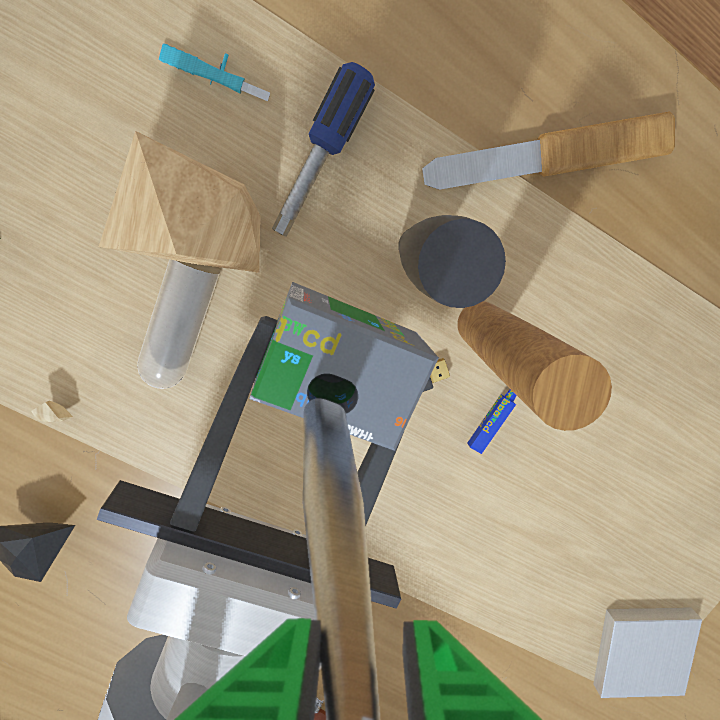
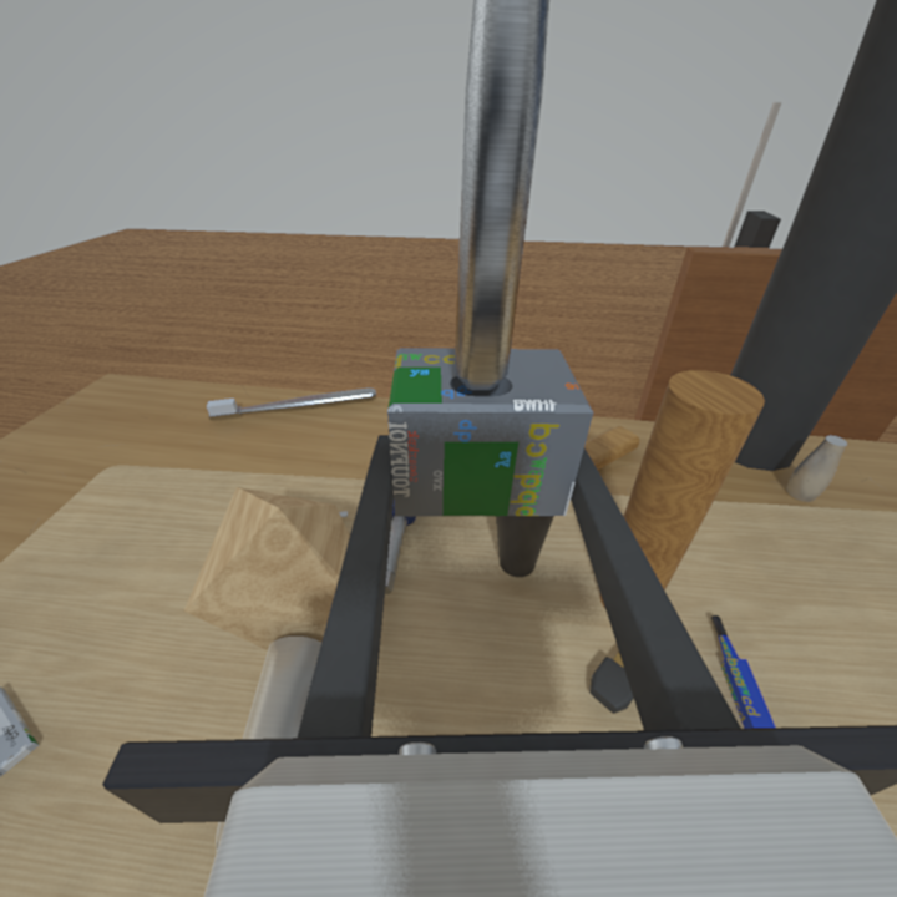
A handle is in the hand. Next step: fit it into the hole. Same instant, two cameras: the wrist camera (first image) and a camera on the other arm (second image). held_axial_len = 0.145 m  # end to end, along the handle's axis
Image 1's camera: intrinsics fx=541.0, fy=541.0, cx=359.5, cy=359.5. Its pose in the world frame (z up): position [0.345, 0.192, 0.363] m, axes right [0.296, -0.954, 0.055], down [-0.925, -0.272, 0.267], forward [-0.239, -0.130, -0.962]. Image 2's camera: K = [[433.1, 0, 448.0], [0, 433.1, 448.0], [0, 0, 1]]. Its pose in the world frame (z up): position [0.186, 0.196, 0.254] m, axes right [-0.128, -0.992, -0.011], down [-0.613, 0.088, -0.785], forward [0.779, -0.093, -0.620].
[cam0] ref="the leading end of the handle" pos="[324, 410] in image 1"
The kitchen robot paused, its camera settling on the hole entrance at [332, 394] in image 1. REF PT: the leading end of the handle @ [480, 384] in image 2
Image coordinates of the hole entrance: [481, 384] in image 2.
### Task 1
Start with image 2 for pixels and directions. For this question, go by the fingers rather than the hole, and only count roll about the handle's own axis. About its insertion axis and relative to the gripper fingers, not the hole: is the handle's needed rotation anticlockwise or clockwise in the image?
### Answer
anticlockwise
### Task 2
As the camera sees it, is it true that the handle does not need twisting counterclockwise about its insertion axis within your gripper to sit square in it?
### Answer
No
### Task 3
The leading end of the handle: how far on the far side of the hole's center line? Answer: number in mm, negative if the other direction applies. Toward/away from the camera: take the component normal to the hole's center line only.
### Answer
-5
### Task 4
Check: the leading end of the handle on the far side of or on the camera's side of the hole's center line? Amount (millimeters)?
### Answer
5 mm to the camera's side
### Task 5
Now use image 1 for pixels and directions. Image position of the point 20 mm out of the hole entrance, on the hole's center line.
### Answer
[335, 417]
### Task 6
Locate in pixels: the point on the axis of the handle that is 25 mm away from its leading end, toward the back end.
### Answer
[327, 442]
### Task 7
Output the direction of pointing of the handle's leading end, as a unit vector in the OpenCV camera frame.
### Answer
[-0.10, -0.27, 0.96]
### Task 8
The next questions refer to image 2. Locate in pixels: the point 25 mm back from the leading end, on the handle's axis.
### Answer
[487, 287]
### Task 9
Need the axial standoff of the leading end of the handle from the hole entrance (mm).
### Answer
3
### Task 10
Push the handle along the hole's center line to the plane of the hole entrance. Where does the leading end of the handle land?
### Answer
[479, 393]
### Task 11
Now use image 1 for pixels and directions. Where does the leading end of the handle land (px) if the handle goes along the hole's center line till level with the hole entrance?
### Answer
[324, 407]
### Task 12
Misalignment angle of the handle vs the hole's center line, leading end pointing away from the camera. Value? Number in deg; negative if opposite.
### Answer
0.1
